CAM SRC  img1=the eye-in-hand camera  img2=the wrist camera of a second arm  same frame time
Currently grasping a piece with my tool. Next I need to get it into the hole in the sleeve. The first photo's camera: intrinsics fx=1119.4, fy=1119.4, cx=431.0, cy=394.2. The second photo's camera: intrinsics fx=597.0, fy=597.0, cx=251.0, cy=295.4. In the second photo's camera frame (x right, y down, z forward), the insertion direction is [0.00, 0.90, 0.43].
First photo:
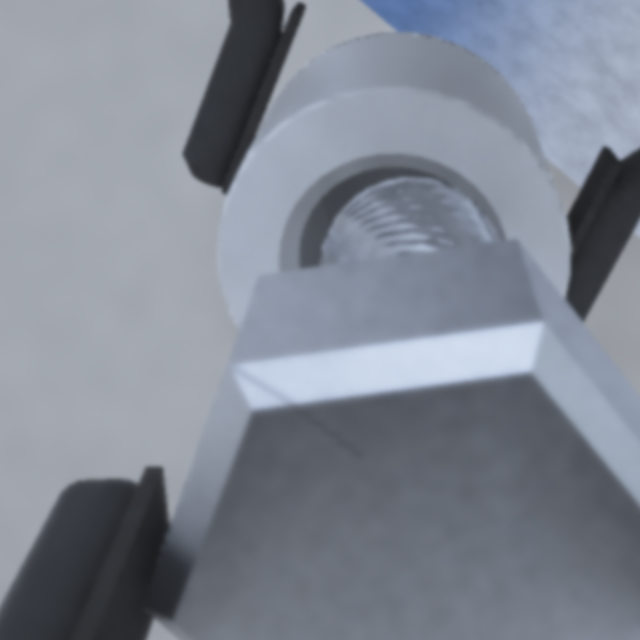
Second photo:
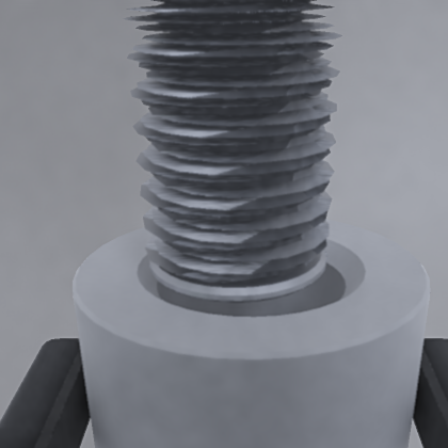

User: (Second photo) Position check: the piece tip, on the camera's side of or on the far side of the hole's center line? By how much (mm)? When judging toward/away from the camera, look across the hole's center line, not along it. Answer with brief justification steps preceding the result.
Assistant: The second photo: tip at [238, 263], hole at [251, 264]
The first photo: tip at [412, 260], hole at [394, 266]
Let g be the gap along the axis, d the offset away from the second photo's camera, and s the offset to the right in the second photo
s ≈ -1.4 mm
In the second photo it looks 0.1 mm out along the axis: 0.92 g + 0.39 d = 0.1
In the first photo it looks -0.8 mm out along the axis: 0.36 g + 0.88 d - 0.32 s = -0.8
Solving: g = 0.9 mm, d = -1.8 mm
So: 1.8 mm to the camera's side
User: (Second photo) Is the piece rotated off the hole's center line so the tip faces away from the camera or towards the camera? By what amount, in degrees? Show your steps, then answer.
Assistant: If it were straight, the piece would be seen about 67° from end-on
It's seen about 65° from end-on
Its back end leans 67 - 65 = 2° towards the camera, so its tip points away from the camera
So: 2° away
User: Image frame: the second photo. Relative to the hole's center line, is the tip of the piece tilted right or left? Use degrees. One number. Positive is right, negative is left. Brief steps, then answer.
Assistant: Tip at [238, 263]
20 mm back along its center line: [234, 71]
If it were straight, that would be at [236, 70]
The difference has a component of 1.6 px left
At about 10.51 px/mm, that's 1.6 / 10.51 = 0.2 mm
Its back end leans asin(0.2 / 20) = 1° that way, so its tip points right
So: 1
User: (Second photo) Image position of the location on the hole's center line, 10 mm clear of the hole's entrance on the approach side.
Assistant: [251, 177]
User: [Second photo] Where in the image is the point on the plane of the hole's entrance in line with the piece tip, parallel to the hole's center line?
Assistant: [238, 270]
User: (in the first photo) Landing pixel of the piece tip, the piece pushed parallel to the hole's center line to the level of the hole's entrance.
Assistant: [412, 258]
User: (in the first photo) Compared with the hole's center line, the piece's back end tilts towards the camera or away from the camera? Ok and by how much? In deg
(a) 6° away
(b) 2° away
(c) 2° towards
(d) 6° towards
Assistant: c
